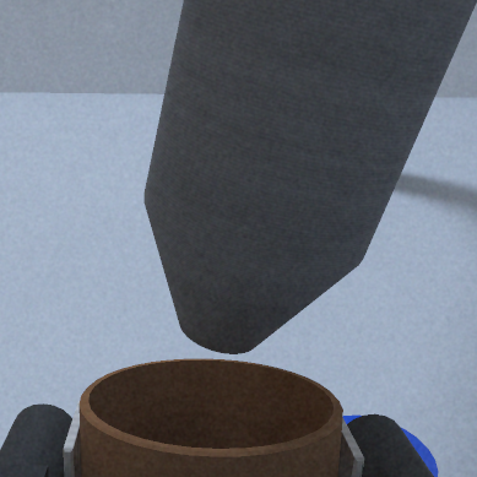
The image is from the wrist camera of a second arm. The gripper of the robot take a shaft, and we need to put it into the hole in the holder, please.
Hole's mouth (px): (209, 395)
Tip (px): (218, 329)
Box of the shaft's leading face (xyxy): [179, 307, 257, 354]
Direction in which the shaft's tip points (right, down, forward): [-0.21, 0.82, 0.54]
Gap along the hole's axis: 0.9 cm
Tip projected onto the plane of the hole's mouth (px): (216, 383)
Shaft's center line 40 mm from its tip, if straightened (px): (227, 45)
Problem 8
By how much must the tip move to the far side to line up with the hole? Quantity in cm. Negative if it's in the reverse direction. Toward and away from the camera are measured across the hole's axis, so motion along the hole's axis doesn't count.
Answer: -0.5
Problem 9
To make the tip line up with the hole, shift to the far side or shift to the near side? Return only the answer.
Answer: Near side
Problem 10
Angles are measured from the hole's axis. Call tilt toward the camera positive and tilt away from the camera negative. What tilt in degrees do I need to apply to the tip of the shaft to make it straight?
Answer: +18°
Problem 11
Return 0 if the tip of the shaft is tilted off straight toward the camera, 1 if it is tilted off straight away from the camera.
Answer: 1
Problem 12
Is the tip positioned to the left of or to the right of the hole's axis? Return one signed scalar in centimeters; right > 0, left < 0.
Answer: 0.1
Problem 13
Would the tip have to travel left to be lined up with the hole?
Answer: Yes
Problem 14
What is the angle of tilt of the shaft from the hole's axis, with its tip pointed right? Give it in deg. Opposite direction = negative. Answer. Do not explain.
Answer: -13
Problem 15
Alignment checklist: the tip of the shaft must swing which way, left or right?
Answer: right
